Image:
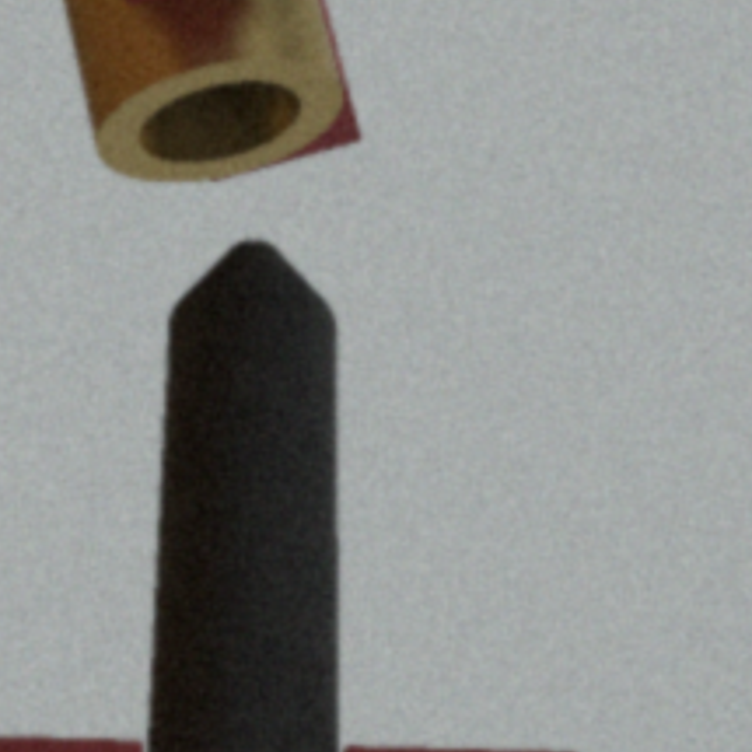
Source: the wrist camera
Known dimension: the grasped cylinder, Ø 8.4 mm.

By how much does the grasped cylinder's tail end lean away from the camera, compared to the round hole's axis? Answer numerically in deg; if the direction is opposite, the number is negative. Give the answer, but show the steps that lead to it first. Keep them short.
If it were straight, the grasped cylinder would be seen about 67° from end-on
It's seen about 46° from end-on
Its tail end leans 67 - 46 = 21° towards the camera, so its tip points away from the camera
Answer: -21

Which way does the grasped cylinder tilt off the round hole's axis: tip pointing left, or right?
Right

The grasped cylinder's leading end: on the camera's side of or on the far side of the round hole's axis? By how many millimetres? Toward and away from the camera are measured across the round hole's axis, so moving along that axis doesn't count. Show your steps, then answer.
Tip at [253, 257], round hole at [219, 122]
Gap along the axis ≈ 8.6 mm
Pushed straight in, it lands at [218, 110]
Its miss has a component of 12.3 px towards the camera
Scale that way ≈ 8.5 px/mm
Offset = 12.3 / 8.5 = 1.4 mm
Answer: Camera's side, 1.4 mm
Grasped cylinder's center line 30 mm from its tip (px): [243, 750]
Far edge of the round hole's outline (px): [228, 157]
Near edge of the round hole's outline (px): [210, 86]
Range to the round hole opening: 15.1 cm
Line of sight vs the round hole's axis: 64°
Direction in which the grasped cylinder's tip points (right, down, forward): [0.04, -0.71, 0.70]
